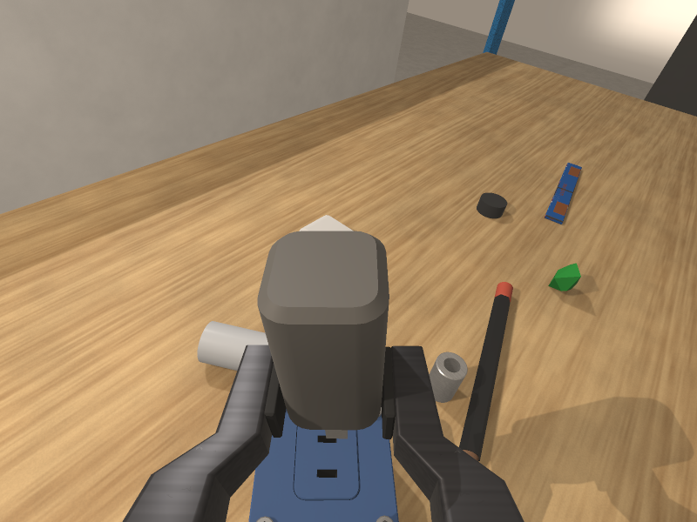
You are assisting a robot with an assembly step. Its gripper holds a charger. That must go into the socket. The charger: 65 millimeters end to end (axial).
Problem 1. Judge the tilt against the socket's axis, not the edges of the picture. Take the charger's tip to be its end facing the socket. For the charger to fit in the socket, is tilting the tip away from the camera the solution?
No
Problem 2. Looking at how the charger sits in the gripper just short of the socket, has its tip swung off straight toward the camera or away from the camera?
Its tip has swung 2° away from the camera.
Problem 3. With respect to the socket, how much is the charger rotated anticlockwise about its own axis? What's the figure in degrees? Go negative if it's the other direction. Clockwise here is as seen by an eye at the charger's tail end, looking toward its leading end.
-3
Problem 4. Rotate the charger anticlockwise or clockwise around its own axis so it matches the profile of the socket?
anticlockwise
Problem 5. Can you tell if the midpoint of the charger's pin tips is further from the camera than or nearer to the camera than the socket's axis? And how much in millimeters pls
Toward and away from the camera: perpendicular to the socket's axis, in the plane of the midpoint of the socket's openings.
4 mm nearer
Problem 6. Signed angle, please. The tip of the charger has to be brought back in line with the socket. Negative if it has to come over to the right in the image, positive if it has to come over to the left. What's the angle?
8°
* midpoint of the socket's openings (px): [327, 455]
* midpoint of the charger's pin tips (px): [337, 415]
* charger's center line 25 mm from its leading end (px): [334, 373]
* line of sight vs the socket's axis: 21 degrees
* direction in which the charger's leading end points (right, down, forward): [0.02, 0.73, 0.69]
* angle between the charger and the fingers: 90 degrees
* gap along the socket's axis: 41 mm
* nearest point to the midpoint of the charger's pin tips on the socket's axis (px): [337, 404]
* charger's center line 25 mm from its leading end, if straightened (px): [347, 372]
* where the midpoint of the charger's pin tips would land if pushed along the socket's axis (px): [327, 465]
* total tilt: 8 degrees
